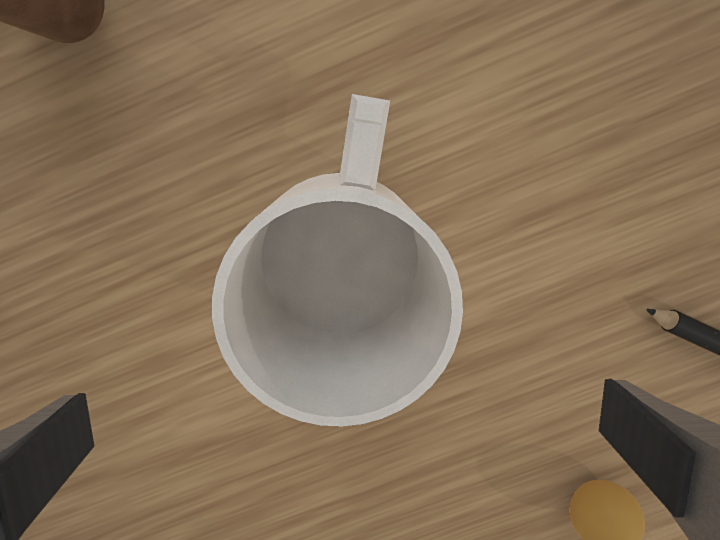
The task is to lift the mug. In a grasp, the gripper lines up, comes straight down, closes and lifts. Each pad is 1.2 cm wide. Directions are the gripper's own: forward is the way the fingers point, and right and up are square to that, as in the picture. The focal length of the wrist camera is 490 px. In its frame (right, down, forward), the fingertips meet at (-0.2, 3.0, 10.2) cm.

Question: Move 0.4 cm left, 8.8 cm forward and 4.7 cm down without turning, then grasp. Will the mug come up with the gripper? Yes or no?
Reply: No

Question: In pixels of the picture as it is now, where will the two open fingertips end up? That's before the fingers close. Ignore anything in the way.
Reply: (208, 402) and (469, 395)

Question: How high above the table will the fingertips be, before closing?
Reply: 4.3 cm
